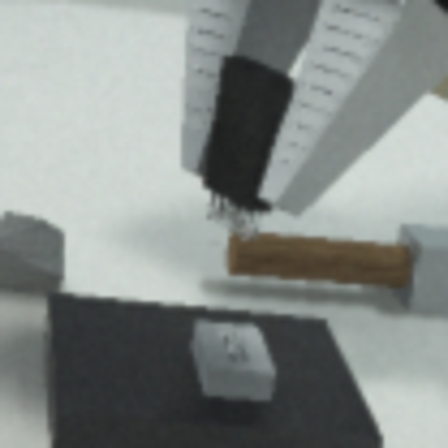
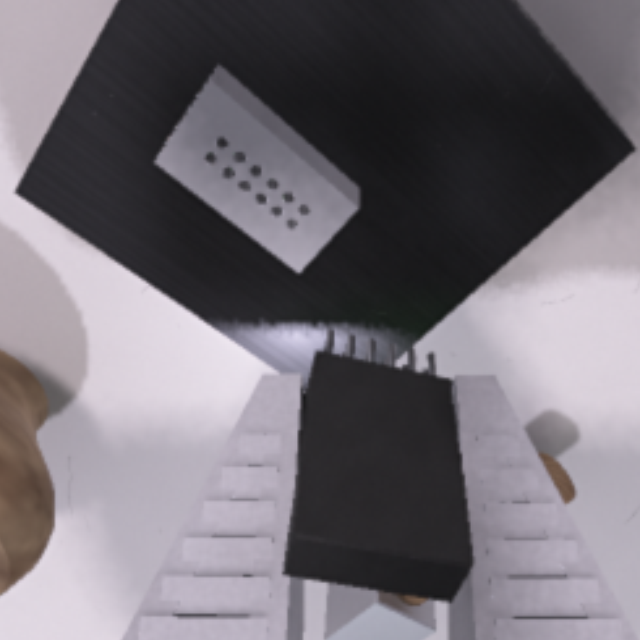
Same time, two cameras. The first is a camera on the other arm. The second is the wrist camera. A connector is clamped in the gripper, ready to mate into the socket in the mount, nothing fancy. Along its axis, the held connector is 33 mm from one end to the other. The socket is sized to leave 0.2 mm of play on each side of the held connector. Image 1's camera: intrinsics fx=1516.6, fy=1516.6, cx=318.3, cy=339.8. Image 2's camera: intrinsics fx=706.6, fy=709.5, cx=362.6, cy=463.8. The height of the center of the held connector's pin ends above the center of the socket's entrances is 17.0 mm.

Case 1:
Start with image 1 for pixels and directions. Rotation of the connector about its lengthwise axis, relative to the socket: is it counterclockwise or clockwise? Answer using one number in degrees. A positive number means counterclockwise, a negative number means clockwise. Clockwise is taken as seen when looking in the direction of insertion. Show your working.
Across its tip, its midline runs from (225, 229) to (239, 228)
Matched to the socket, that would run from (223, 227) to (241, 229)
So it's rolled about 28° counterclockwise
Answer: 28

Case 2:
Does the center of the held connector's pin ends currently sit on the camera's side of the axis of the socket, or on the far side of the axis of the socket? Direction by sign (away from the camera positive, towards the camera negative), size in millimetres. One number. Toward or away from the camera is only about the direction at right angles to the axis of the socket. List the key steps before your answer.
Image 1: tip at (232, 228), socket at (234, 346)
Image 2: tip at (379, 352), socket at (258, 185)
Let g be the gap along the axis, d the offset away from image 1's camera, and s the offset to the right in image 1
s ≈ -4.2 mm
In image 1 it looks 23.3 mm out along the axis: 0.93 g + 0.38 d = 23.3
In image 2 it looks 19.5 mm across the axis (right is positive): 0.86 d - 0.51 s = 19.5
Solving: g = 16.8 mm, d = 20.2 mm
Answer: 20.2

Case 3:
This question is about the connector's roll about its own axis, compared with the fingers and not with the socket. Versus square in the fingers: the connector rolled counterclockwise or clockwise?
clockwise
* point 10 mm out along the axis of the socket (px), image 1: (242, 298)
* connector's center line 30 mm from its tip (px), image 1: (256, 83)
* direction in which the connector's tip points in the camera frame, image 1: [-0.17, 0.92, 0.36]
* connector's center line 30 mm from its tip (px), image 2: (377, 543)
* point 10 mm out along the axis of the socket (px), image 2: (247, 221)
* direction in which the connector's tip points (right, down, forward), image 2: [0.02, -0.70, 0.71]
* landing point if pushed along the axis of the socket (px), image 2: (379, 281)
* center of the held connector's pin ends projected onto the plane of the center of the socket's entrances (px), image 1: (219, 306)
